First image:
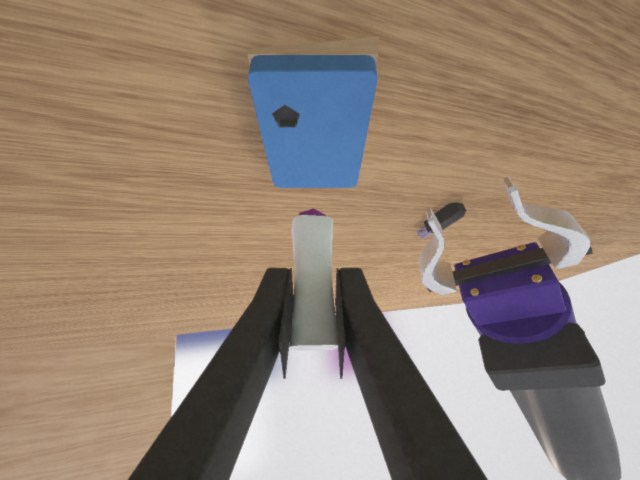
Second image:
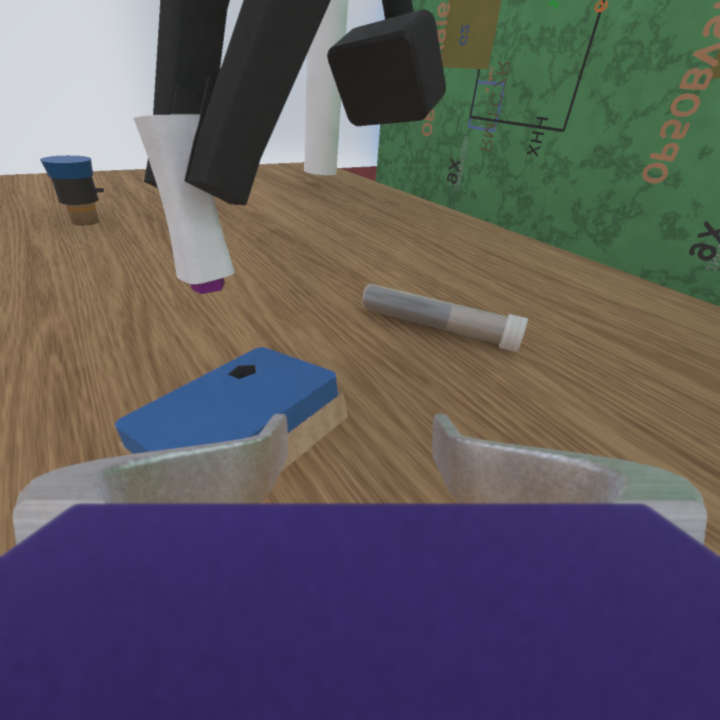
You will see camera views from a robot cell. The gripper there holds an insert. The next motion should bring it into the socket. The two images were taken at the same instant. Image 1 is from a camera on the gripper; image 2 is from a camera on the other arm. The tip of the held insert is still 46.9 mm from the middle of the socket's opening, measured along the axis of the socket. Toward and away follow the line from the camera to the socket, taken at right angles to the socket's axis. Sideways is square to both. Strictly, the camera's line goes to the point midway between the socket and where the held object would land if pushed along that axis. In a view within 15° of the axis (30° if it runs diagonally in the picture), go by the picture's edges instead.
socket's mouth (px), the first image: [286, 117]
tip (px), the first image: [311, 215]
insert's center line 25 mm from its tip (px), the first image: [312, 267]
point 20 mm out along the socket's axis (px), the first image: [283, 148]
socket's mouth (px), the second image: [243, 371]
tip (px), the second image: [209, 288]
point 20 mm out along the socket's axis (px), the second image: [233, 332]
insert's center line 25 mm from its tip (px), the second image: [193, 219]
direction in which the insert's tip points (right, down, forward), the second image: [0.04, 0.87, 0.49]
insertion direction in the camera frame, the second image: [0.07, 0.87, 0.48]
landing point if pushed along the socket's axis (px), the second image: [236, 392]
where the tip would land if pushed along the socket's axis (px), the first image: [312, 139]
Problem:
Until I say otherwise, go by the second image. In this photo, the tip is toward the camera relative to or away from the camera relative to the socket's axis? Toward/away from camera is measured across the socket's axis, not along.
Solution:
toward
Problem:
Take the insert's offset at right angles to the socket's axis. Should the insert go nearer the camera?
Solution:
No
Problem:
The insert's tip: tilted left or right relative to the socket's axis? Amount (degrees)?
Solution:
left, 1.1°
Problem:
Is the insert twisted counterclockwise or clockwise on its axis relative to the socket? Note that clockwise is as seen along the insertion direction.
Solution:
clockwise
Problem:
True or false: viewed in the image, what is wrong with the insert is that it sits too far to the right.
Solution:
False
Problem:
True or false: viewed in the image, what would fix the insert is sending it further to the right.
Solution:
True
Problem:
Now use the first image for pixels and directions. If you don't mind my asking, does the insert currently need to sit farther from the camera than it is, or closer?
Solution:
closer
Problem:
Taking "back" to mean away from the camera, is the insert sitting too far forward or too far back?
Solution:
too far back
